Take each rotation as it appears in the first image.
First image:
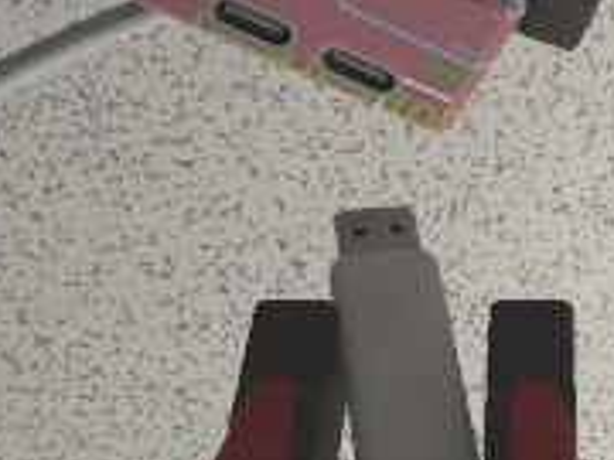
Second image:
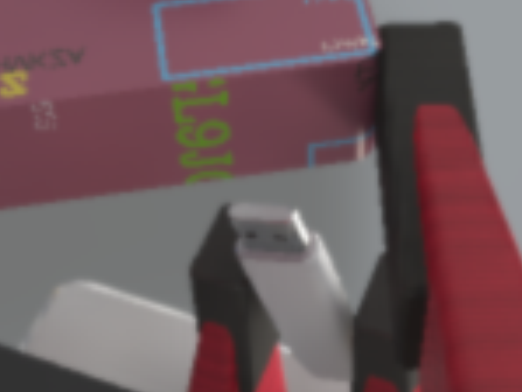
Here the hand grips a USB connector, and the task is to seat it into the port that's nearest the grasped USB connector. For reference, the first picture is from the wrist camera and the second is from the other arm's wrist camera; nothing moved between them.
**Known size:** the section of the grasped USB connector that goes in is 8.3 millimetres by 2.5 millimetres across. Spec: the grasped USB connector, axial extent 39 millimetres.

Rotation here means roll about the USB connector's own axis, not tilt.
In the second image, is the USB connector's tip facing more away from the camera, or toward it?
toward
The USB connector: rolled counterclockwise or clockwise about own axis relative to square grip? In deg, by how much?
6.7° clockwise
